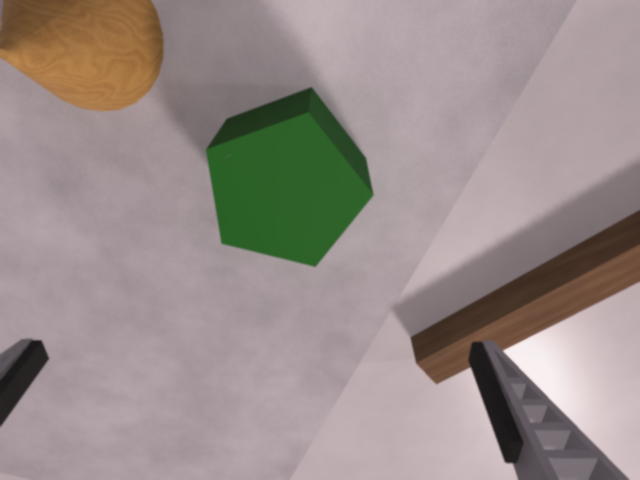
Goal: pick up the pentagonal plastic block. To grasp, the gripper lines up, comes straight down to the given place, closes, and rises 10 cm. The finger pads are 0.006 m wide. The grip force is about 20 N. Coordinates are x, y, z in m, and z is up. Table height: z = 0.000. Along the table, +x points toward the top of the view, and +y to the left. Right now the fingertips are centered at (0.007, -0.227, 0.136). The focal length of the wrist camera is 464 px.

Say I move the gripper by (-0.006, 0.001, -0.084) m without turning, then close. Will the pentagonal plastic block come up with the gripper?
No

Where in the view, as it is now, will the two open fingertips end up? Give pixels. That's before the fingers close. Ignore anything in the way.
(156, 213) and (407, 212)

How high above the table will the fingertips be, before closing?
0.051 m
